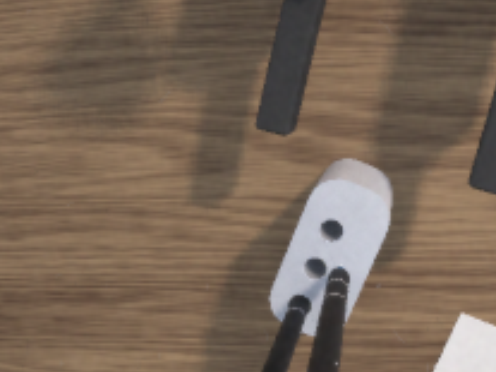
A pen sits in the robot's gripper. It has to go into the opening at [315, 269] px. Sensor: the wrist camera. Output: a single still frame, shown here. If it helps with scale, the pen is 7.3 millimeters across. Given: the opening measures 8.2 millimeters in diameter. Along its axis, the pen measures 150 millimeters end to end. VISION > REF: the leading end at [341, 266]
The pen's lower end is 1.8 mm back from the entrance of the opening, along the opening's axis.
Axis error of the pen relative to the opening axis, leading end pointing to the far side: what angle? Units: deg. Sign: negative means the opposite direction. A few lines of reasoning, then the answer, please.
If it were straight, the pen would be seen about 18° from end-on
It's seen about 14° from end-on
Its back end leans 18 - 14 = 4° to the near side, so its leading end points to the far side
Final answer: 4
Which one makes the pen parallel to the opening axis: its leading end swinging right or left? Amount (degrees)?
Right, 1 degree
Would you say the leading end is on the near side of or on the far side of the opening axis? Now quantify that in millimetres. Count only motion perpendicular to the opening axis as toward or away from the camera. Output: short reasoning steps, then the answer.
Leading end at [341, 266], opening at [315, 269]
Gap along the axis ≈ 1.8 mm
Pushed straight in, it lands at [341, 264]
Its miss has a component of 12.5 px to the near side
Scale that way ≈ 2.61 px/mm
Offset = 12.5 / 2.61 = 4.8 mm
Final answer: Near side, 4.8 mm
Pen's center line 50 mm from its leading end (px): [334, 305]
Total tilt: 5 degrees
